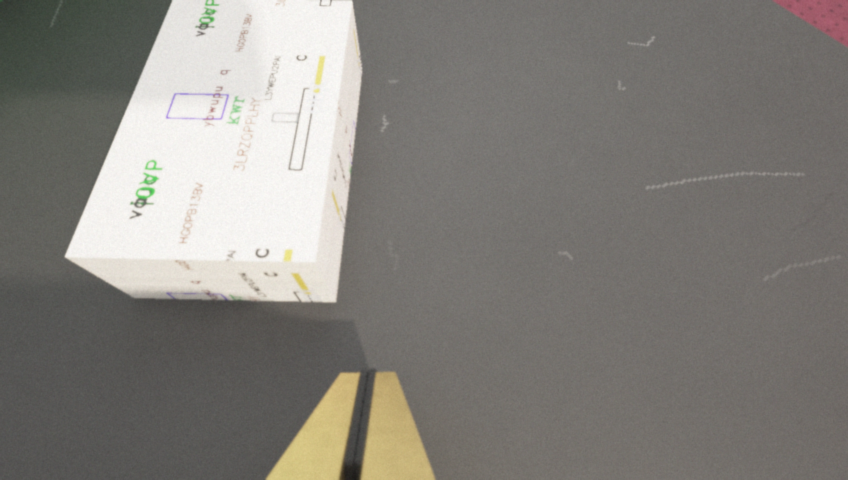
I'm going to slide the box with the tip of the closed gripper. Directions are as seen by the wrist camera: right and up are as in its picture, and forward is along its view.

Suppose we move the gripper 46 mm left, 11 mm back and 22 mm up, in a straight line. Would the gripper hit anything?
No

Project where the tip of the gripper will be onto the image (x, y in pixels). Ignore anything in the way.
(105, 289)

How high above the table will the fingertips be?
29 mm
